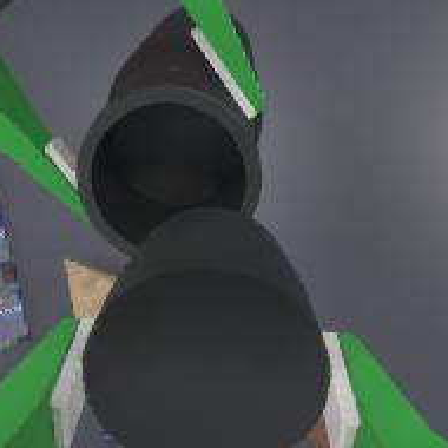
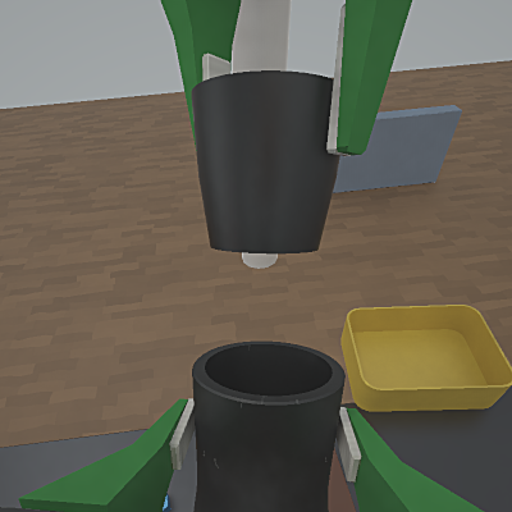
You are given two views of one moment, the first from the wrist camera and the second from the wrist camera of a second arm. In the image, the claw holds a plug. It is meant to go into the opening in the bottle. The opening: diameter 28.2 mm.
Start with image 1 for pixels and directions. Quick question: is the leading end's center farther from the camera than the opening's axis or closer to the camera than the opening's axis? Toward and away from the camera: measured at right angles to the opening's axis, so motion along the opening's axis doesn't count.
farther
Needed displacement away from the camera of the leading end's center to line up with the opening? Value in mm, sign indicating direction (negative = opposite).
-6
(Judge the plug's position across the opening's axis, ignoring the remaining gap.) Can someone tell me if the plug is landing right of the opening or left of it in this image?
It's landing right of it.
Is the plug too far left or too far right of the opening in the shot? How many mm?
Right, 9 mm
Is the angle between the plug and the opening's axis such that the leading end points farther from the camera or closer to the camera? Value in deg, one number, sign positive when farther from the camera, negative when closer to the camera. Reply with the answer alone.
0
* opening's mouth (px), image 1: (167, 182)
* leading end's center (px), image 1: (209, 280)
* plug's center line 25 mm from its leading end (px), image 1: (204, 373)
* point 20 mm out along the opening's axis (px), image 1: (157, 223)
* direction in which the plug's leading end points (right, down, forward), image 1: [0.08, -0.48, 0.87]
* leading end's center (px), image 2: (264, 247)
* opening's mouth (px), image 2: (268, 365)
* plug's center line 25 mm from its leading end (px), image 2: (269, 107)
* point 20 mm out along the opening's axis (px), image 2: (272, 273)
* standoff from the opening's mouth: 24 mm
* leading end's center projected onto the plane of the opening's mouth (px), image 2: (260, 347)
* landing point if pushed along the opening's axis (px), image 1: (213, 223)
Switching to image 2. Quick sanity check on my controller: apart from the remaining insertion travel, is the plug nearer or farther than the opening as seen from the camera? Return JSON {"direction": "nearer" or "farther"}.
{"direction": "farther"}
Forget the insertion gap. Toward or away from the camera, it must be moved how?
Toward the camera
